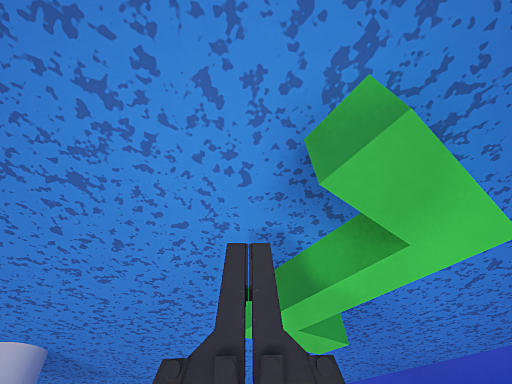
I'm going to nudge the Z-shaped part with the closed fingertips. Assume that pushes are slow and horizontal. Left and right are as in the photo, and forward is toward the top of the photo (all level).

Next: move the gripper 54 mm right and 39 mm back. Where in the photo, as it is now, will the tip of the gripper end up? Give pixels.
[346, 290]

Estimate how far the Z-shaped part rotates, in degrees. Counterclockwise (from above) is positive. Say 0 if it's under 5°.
0

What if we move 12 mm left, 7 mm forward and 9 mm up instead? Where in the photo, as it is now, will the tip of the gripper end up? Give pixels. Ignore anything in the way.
[217, 263]

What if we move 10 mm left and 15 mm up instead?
[223, 285]

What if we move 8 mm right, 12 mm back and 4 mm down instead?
[264, 259]

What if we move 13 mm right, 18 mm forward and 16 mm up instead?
[284, 261]
